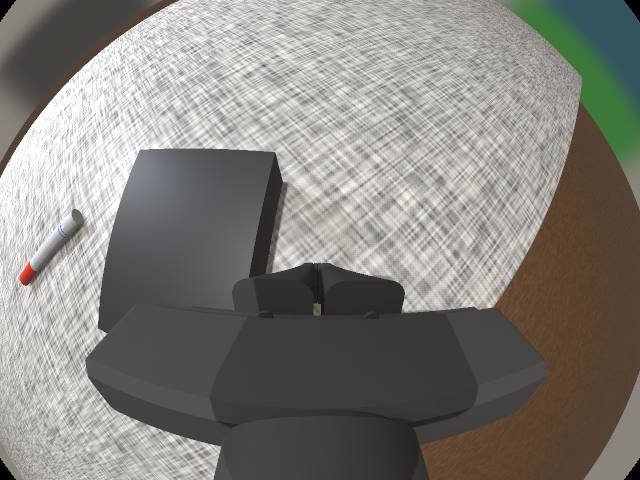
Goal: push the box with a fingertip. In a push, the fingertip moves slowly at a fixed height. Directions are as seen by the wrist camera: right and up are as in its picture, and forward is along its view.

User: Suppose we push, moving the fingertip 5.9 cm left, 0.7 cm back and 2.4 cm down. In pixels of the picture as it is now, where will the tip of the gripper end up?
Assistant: (209, 314)

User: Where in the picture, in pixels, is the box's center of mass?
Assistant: (183, 252)

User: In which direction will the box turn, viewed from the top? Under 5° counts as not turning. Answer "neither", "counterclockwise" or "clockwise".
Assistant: clockwise
